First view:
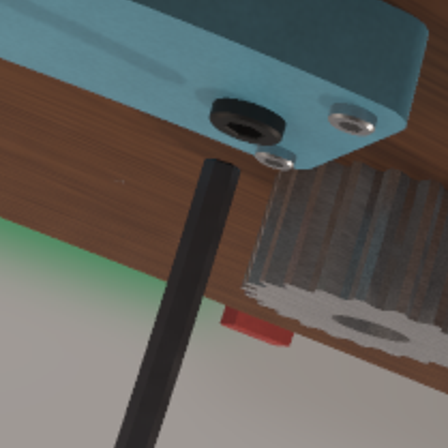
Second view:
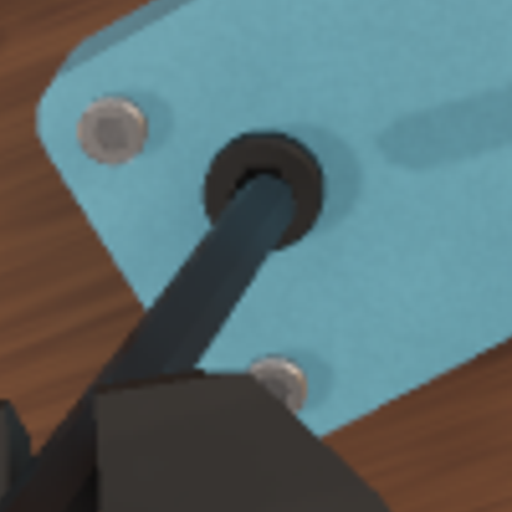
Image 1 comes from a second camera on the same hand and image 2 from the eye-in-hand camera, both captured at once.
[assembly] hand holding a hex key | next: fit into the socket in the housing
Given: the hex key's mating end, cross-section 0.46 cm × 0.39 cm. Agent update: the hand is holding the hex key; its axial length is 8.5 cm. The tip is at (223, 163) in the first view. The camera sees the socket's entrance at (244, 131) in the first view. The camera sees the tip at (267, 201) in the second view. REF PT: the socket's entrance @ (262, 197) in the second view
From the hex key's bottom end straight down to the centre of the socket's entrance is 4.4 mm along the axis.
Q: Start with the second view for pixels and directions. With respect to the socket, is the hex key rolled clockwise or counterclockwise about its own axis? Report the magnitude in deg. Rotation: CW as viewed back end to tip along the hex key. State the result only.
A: clockwise, 20°

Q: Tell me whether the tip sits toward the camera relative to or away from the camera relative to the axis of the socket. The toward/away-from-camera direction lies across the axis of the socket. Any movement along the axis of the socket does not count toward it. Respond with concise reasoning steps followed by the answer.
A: The second view: tip at (267, 201), socket at (262, 197)
The first view: tip at (223, 163), socket at (244, 131)
Let g be the gap along the axis, d the offset away from the second view's camera, and s the offset to the right in the second view
s ≈ 0.4 mm
In the second view it looks 0.2 mm out along the axis: 0.31 g + 0.95 d = 0.2
In the first view it looks 4.3 mm out along the axis: 0.96 g - 0.14 d - 0.25 s = 4.3
Solving: g = 4.4 mm, d = -1.2 mm
Answer: toward

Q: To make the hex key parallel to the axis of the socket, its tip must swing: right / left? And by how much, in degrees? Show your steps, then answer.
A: Tip at (267, 201)
50 mm back along its center line: (109, 424)
If it were straight, that would be at (185, 479)
The difference has a component of 88.4 px left
At about 18.44 px/mm, that's 88.4 / 18.44 = 4.8 mm
Its back end leans asin(4.8 / 50) = 6° that way, so its tip points right
Answer: left, 6°

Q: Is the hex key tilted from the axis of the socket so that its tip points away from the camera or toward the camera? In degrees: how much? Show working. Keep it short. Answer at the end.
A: If it were straight, the hex key would be seen about 18° from end-on
It's seen about 17° from end-on
Its back end leans 18 - 17 = 1° toward the camera, so its tip points away from the camera
Answer: away, 1°
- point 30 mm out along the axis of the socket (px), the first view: (166, 374)
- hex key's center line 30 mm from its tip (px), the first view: (147, 408)
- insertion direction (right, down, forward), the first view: [0.33, -0.94, 0.08]
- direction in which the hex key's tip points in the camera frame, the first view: [0.30, -0.95, -0.01]
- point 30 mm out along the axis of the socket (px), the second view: (220, 339)
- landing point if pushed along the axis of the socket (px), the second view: (272, 183)
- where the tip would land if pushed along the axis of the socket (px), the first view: (234, 128)

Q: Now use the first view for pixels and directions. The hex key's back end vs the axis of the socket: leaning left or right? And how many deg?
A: right, 1°

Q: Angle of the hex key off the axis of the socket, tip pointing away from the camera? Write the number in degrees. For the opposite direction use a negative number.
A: -6

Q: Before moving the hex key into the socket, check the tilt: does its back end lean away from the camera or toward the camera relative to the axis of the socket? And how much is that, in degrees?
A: away, 6°
